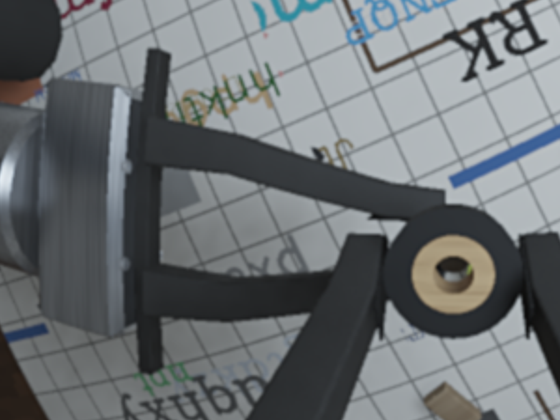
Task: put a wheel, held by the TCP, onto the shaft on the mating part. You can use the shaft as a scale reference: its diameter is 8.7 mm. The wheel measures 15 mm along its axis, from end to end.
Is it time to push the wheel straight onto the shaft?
Yes. It's lined up and straight, so push it straight on.
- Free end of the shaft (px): [453, 258]
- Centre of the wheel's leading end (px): [453, 263]
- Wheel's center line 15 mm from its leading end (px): [453, 274]
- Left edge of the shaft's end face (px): [437, 258]
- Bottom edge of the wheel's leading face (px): [453, 322]
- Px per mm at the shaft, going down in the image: 3.5
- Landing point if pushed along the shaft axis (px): [453, 257]
